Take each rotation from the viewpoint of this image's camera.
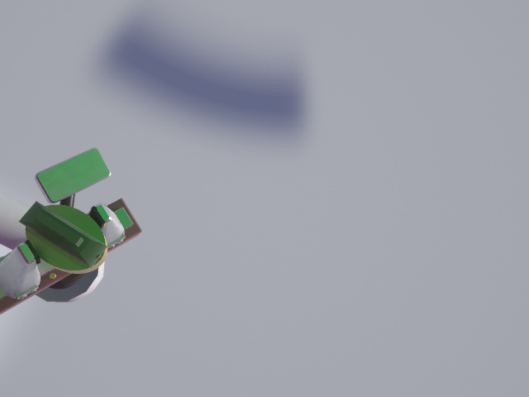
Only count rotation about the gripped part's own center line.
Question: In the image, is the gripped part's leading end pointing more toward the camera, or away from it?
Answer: Toward
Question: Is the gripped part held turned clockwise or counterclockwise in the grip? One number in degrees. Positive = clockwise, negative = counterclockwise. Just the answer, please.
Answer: -23
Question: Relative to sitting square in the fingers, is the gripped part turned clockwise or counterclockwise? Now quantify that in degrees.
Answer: 23° counterclockwise
